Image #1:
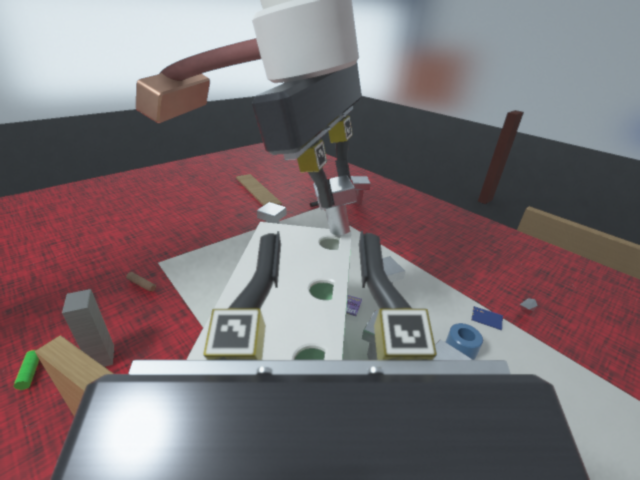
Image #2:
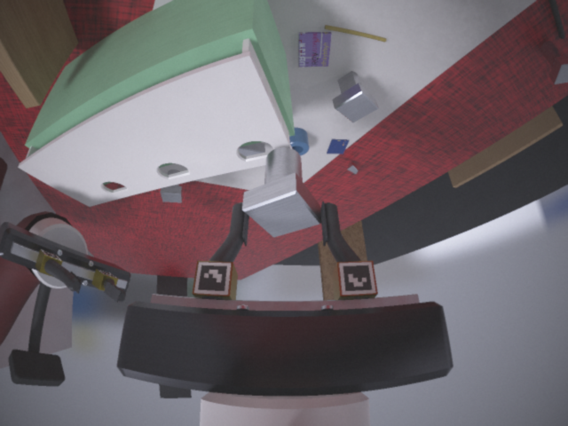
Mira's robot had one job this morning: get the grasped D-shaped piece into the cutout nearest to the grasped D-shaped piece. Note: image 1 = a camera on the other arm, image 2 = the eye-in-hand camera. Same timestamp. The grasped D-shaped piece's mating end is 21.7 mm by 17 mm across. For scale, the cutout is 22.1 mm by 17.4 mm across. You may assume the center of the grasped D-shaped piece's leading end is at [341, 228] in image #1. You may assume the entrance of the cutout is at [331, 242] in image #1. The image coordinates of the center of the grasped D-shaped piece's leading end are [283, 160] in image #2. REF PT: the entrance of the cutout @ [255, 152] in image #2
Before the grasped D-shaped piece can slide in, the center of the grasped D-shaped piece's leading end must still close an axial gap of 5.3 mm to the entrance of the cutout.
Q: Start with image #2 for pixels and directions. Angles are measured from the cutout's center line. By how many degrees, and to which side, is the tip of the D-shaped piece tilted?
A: 3.8° to the right
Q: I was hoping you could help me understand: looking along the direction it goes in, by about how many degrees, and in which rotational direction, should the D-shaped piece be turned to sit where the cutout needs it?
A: 14.3° clockwise
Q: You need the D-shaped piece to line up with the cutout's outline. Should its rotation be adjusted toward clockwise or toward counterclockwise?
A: It should be adjusted toward clockwise.
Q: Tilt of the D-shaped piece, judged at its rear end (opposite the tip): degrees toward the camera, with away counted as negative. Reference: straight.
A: 14.2°
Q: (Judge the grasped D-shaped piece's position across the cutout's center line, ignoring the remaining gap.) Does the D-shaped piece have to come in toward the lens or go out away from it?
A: in
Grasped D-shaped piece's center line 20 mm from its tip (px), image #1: [337, 208]
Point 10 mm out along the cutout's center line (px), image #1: [332, 232]
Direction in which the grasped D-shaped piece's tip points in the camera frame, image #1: [0.20, 0.84, 0.51]
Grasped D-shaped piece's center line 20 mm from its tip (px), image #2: [283, 185]
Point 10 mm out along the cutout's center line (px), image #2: [256, 166]
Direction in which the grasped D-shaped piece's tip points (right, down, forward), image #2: [0.00, -0.80, 0.60]
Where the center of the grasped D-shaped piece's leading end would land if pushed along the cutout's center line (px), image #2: [283, 153]
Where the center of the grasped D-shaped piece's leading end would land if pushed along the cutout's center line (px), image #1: [341, 233]
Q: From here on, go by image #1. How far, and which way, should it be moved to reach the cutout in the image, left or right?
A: 7.4 mm left
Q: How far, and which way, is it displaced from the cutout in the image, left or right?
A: 7.4 mm right
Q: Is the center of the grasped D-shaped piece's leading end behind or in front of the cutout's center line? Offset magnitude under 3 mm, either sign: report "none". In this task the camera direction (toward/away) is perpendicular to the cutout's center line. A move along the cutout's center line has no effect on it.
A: Behind
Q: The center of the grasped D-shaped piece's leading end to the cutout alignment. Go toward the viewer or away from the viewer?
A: Toward
